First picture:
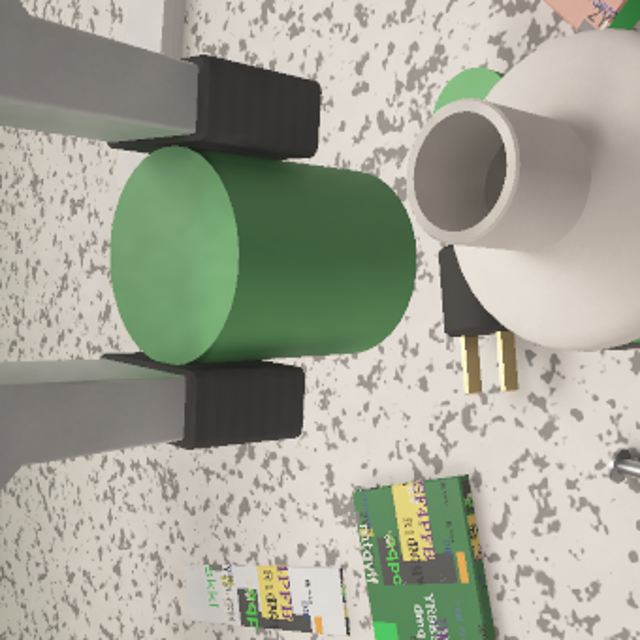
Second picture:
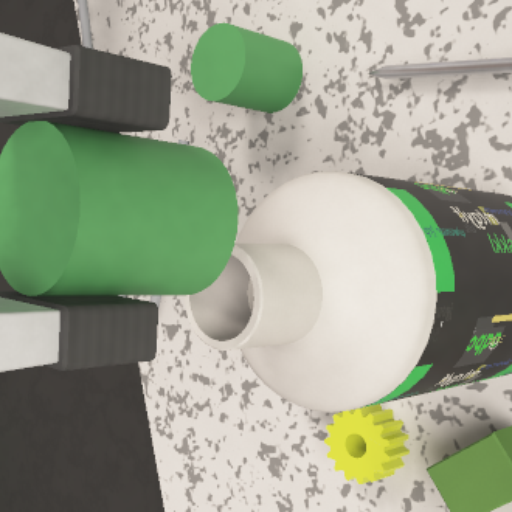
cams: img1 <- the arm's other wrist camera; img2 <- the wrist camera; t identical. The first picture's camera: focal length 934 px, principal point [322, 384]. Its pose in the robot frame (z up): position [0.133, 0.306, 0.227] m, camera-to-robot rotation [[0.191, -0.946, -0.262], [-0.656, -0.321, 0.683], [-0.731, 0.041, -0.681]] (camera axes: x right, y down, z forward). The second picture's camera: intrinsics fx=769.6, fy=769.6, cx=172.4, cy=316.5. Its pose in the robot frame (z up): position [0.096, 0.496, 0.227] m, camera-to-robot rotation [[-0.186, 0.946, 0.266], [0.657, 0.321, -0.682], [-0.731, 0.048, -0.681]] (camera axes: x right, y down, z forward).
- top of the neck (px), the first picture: [458, 172]
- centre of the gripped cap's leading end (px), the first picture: [348, 263]
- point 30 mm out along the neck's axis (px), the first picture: [308, 145]
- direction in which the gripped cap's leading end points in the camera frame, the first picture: [0.71, -0.07, 0.70]
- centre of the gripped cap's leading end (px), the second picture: [186, 221]
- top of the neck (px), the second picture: [220, 296]
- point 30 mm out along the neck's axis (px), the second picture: [99, 302]
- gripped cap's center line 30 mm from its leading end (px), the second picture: [37, 209]
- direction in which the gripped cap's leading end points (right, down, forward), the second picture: [0.75, -0.02, 0.66]
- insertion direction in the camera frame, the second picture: [0.73, -0.05, 0.68]
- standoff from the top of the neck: 16 mm
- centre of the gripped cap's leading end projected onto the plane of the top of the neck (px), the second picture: [247, 224]
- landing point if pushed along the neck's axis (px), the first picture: [421, 268]
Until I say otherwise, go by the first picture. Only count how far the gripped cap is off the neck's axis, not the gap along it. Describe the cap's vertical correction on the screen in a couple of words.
Move it up
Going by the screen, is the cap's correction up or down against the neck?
The correction is up on the screen.
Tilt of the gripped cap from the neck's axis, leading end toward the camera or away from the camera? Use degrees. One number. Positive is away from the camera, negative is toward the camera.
+2
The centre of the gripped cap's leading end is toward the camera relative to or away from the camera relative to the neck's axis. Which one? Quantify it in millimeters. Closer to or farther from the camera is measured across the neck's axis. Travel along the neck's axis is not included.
away, 4 mm
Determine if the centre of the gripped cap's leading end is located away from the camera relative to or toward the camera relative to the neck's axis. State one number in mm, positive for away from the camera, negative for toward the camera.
+4
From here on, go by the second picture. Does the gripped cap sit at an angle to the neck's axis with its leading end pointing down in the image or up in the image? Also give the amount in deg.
down, 1°
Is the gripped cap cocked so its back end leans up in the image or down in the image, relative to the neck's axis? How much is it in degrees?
up, 1°
